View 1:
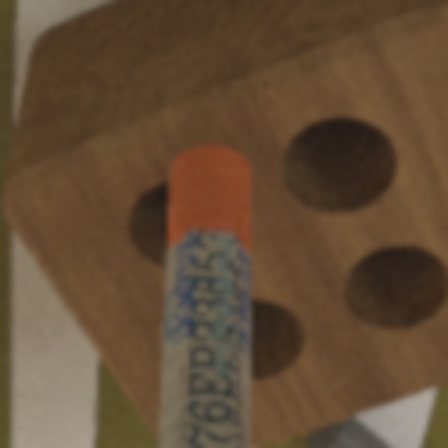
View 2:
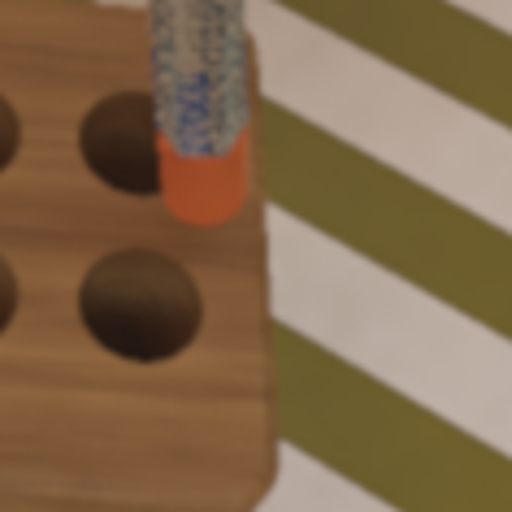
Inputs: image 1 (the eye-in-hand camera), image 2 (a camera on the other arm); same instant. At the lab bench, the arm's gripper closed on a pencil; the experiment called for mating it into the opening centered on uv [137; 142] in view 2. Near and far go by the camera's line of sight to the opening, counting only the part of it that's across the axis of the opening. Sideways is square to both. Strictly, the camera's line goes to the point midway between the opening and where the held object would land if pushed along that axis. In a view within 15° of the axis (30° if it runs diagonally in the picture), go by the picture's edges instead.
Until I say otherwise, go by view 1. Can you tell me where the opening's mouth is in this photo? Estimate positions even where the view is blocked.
[184, 225]
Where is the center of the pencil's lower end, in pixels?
[211, 165]
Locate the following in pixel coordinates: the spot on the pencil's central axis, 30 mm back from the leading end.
[205, 405]
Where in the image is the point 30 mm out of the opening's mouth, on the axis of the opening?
[184, 411]
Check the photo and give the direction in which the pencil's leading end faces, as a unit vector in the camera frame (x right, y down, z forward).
[-0.02, -0.87, 0.49]
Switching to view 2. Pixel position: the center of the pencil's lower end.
[204, 196]
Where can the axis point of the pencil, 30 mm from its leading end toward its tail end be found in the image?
[196, 5]
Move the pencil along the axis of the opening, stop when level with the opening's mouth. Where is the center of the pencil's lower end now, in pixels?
[202, 200]
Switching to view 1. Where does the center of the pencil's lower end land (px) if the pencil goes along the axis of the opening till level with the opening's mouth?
[211, 160]
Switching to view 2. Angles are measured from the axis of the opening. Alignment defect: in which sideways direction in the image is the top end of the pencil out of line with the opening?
Left
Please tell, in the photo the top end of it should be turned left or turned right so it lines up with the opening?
right
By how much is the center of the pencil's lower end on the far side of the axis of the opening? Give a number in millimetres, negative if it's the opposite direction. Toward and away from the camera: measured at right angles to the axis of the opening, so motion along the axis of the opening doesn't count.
-3.4
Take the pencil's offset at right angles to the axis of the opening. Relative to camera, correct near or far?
Far
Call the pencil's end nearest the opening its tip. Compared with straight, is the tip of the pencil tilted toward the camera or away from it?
The tip is tilted 2.8° toward the camera.
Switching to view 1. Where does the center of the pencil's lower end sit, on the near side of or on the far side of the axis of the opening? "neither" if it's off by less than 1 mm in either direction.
Near side
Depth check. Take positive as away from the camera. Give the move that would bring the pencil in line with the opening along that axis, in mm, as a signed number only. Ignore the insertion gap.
+8.5
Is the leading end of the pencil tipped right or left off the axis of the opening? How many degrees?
Right, 1.9 degrees
